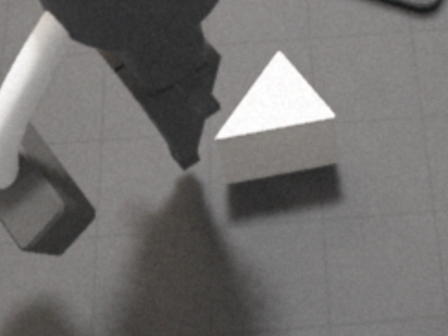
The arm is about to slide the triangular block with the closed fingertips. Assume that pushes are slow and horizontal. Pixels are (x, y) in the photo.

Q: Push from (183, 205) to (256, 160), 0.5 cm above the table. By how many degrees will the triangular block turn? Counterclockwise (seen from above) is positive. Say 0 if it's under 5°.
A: 0
